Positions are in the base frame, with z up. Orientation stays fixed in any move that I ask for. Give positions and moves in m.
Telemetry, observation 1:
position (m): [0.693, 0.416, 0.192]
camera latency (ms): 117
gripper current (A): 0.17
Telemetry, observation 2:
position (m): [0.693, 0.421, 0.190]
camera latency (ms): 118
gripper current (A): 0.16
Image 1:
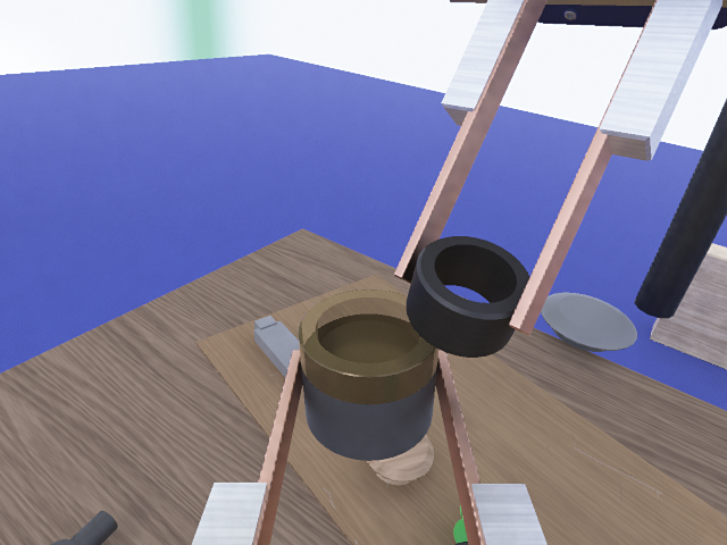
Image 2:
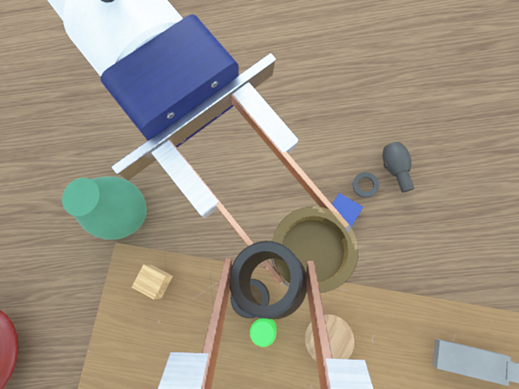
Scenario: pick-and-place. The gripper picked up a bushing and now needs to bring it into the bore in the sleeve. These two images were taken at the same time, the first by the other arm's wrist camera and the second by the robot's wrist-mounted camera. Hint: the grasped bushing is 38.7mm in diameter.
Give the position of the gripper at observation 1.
[0.693, 0.416, 0.192]
